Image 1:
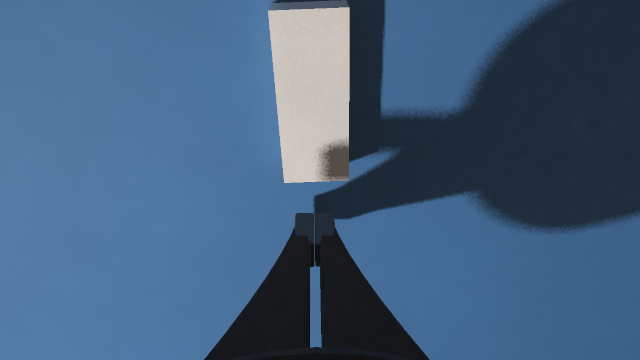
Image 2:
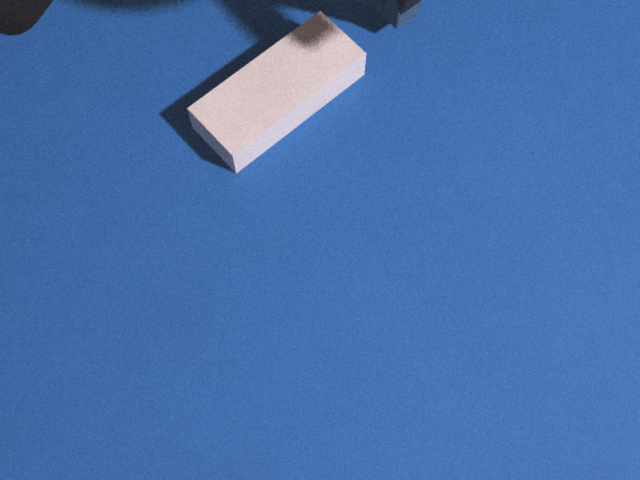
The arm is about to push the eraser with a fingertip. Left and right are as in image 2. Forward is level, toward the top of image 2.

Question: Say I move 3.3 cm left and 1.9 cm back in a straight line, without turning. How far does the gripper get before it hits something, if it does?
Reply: About 1.6 cm
